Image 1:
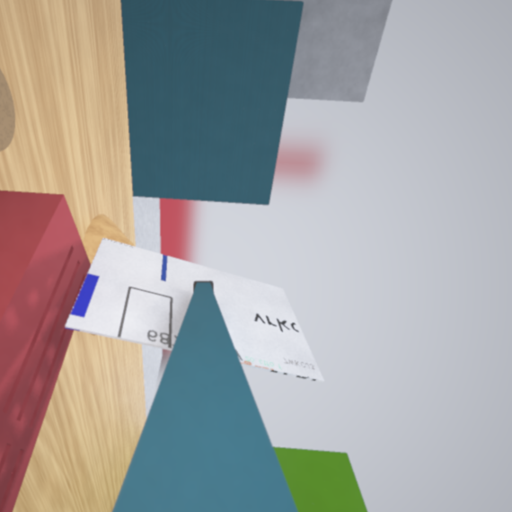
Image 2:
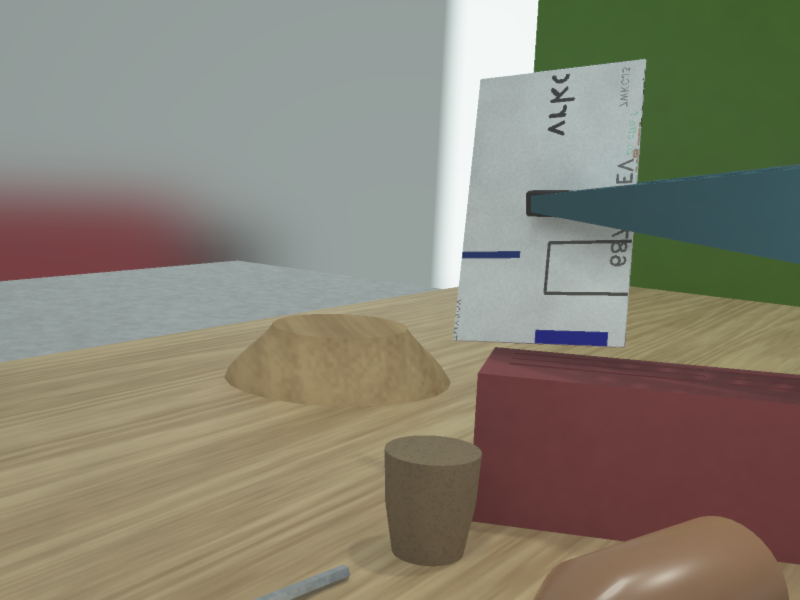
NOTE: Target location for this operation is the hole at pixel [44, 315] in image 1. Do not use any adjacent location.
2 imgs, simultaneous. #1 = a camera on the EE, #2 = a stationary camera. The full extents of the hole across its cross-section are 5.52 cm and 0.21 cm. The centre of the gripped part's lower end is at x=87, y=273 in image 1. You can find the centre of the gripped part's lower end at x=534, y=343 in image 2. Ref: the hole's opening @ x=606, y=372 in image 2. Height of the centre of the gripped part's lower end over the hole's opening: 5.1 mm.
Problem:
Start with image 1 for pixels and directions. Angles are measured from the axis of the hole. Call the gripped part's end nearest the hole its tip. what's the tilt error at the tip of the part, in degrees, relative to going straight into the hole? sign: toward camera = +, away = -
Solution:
+15°
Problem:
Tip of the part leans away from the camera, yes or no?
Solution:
No
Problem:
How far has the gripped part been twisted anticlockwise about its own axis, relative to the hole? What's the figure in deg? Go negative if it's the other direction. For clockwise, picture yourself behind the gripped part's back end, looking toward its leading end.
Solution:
-19
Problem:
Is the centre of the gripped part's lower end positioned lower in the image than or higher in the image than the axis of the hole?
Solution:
higher
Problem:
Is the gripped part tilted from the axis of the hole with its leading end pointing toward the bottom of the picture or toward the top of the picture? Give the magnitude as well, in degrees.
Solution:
10° up
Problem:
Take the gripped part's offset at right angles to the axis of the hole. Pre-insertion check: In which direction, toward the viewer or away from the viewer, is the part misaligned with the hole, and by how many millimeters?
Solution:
Away from the viewer, 17.1 mm
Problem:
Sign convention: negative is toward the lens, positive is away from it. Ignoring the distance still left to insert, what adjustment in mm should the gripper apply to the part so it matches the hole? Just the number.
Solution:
-17.1
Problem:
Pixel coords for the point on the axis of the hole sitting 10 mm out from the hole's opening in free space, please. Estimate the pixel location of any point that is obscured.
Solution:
x=78, y=317
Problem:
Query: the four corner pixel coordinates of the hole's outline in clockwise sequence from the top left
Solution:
x=71, y=245, x=73, y=249, x=6, y=412, x=2, y=410
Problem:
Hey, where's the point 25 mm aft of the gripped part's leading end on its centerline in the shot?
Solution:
x=156, y=291
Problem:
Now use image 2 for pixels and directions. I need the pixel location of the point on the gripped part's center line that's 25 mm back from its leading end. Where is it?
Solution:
x=542, y=261
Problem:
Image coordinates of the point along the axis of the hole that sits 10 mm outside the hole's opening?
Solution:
x=609, y=338
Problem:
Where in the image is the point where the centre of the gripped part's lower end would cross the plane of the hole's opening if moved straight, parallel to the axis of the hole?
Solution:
x=533, y=361
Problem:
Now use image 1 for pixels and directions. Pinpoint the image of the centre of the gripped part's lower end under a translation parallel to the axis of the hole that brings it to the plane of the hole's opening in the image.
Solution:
x=72, y=272
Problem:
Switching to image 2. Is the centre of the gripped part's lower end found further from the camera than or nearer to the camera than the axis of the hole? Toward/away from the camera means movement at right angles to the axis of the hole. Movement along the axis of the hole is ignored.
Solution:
further
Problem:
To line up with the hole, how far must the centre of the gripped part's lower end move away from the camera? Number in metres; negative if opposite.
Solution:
-0.0071
